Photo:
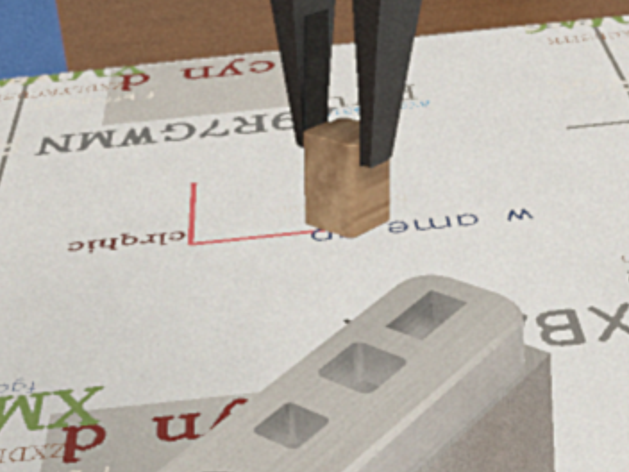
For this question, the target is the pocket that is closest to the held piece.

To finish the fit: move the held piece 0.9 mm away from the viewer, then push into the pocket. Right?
Not yet. Tilt the held piece's back end 5° to the left and 7° toward the viewer, pivoting on its lower end. Then make that move, and push it straight in.
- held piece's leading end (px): [347, 222]
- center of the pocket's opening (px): [362, 367]
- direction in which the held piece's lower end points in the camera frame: [0.00, 0.96, 0.29]
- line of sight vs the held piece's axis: 67°
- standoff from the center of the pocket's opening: 41.1 mm
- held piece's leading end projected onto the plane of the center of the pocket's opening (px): [361, 369]
